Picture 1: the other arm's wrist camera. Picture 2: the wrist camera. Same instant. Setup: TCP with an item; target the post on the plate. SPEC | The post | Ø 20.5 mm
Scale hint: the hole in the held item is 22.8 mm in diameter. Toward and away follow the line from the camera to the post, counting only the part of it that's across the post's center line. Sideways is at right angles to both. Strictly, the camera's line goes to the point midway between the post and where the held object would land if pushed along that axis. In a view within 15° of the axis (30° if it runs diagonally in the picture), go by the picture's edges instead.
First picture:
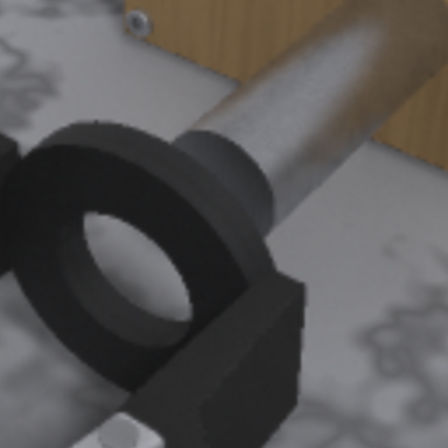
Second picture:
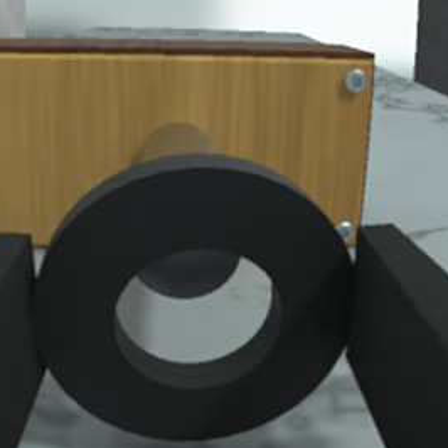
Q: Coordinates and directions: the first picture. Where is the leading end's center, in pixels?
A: x=148, y=255
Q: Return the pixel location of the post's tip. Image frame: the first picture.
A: x=219, y=189
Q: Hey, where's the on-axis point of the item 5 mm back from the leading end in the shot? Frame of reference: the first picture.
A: x=128, y=275
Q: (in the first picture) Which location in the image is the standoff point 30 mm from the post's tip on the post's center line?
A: x=97, y=297
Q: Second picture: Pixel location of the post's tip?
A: x=184, y=249
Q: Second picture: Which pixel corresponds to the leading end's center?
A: x=194, y=300
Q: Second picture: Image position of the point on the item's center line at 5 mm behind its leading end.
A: x=197, y=318
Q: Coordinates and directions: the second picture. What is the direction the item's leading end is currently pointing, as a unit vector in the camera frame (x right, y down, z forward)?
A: [-0.11, -0.16, 0.98]
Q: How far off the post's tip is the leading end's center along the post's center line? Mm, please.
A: 19 mm
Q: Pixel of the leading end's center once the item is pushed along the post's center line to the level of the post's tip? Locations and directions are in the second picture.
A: x=189, y=246
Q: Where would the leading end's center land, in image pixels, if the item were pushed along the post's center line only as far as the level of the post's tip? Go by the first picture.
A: x=223, y=188
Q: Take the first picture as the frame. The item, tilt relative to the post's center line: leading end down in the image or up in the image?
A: Up
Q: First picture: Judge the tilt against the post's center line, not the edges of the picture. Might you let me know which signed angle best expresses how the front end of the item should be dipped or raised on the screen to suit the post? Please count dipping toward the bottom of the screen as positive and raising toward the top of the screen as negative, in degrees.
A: +3.0°
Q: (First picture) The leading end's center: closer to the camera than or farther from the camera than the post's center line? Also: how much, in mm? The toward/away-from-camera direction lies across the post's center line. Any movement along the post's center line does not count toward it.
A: Closer, 1 mm
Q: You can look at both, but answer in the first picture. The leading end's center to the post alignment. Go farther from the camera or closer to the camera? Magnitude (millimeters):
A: Farther, 1 mm
